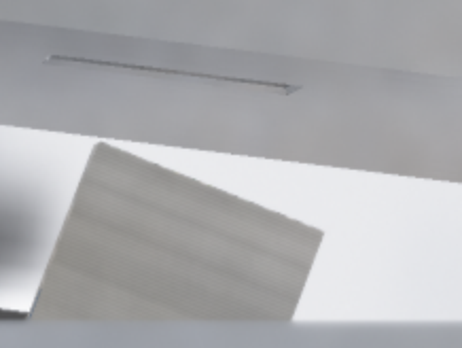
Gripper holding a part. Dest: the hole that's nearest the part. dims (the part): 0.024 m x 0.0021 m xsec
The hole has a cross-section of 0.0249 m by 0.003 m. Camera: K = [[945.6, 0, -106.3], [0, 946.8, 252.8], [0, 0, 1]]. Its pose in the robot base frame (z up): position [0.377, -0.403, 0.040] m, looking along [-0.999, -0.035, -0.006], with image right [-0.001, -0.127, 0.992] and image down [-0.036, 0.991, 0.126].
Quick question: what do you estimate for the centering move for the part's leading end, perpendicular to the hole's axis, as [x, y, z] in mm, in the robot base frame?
[-3.7, 0.0, -4.1]
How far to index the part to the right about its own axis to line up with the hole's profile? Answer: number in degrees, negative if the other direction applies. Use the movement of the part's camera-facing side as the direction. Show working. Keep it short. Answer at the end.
Across its leading end, its midline runs from [96, 141] to [320, 231]
Matched to the hole, that would run from [95, 142] to [322, 231]
So it's rolled about 2° to the right
Answer: -2
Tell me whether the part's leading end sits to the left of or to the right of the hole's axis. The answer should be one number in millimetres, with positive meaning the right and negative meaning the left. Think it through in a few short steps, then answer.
Leading end at [208, 186], hole at [170, 75]
Gap along the axis ≈ 11.5 mm
Pushed straight in, it lands at [222, 71]
Its miss has a component of 50.8 px to the right
Scale that way ≈ 10.3 px/mm
Offset = 50.8 / 10.3 = 4.9 mm
Answer: 4.9
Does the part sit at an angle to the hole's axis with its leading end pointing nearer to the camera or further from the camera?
Further
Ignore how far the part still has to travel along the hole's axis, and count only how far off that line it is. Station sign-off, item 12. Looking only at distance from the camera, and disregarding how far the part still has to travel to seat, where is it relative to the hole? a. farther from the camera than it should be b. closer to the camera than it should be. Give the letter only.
b
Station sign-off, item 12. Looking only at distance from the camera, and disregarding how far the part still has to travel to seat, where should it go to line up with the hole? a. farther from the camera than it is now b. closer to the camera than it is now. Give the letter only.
a
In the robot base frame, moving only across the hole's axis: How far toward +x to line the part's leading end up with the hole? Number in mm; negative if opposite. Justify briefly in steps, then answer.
Move to the right ≈ -4.9 mm, along [0.28, 0.00, 0.96]
Move further from the camera ≈ 2.4 mm, along [-0.96, 0.00, 0.28]
x: -4.9 × 0.28 + 2.4 × -0.96 = -3.7 mm
Answer: -3.7
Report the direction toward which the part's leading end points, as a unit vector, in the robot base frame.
[-0.01, -0.97, 0.25]
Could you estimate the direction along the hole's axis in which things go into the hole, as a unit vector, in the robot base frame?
[0.00, -1.00, 0.00]
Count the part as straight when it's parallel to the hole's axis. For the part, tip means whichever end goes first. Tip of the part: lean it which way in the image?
Left
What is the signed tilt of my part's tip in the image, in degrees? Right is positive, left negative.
14°
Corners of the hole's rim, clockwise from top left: [53, 56], [296, 87], [284, 93], [48, 63]
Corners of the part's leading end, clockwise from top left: [94, 143], [99, 139], [325, 230], [315, 231]
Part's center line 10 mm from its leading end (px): [172, 280]
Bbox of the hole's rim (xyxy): [48, 56, 296, 93]
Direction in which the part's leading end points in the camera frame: [0.37, -0.93, 0.04]
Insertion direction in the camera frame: [0.13, -0.99, 0.04]
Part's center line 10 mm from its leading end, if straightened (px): [197, 286]
